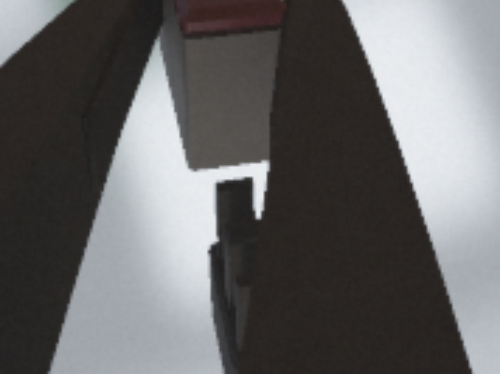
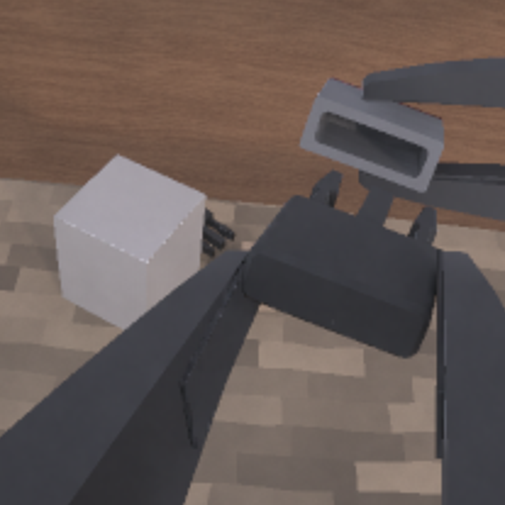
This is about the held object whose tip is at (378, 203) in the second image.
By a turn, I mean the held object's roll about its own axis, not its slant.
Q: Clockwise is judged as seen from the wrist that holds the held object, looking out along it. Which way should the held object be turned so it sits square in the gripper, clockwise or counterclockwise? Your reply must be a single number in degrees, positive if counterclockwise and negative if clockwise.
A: +20

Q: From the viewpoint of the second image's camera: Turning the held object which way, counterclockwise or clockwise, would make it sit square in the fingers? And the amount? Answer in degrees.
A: Counterclockwise, 20°

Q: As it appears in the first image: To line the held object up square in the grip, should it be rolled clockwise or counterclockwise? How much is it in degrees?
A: Clockwise, 20°

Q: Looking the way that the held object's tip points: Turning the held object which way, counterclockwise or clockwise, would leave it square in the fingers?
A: Counterclockwise
